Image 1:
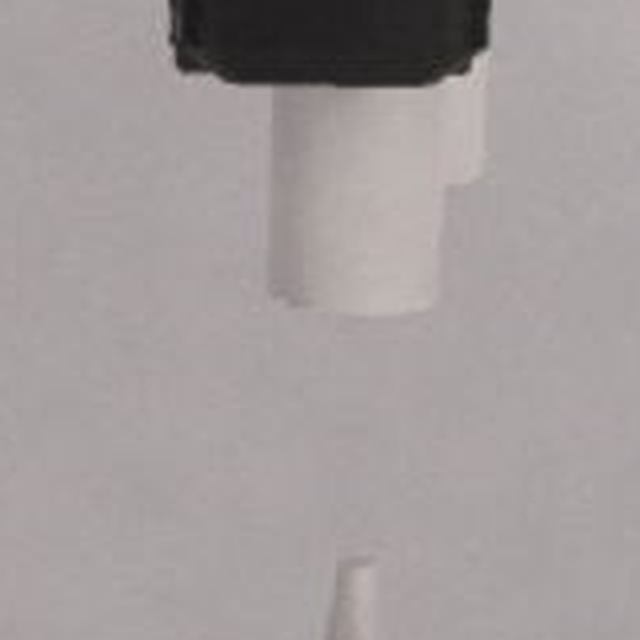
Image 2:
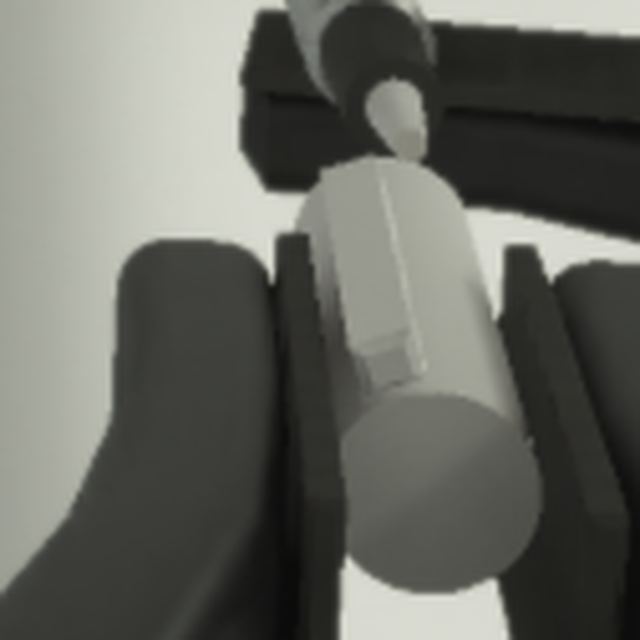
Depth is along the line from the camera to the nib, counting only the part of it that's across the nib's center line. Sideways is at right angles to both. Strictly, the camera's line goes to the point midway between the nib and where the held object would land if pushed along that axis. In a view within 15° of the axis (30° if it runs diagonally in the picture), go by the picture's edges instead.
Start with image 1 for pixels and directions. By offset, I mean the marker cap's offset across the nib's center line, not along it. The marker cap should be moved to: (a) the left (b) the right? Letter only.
b

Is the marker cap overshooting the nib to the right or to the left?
left

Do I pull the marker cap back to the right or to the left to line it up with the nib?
right

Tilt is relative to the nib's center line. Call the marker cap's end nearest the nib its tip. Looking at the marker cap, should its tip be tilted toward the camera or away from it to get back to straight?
away

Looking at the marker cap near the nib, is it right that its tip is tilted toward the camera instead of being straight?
Yes

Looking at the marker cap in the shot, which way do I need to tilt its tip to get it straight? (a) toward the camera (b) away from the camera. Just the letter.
b

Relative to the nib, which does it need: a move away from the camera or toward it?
toward

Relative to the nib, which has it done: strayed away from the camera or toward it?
away
